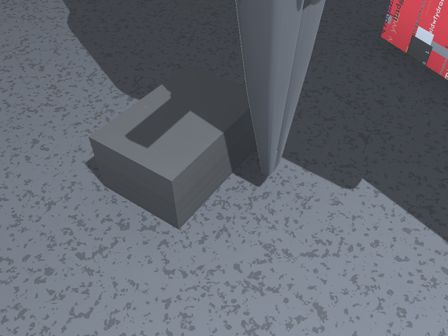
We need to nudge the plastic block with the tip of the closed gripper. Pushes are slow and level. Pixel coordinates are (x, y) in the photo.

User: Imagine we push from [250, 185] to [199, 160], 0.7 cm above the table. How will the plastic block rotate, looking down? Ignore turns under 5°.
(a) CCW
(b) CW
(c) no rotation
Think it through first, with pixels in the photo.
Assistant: In the photo, it goes mostly left.
The center of mass is at [184, 139]. Projected to the push's height, it's at [186, 154].
The push's line passes through the center of mass.
Pushing left, through the center of mass, slides it with almost no turn.
Answer: c
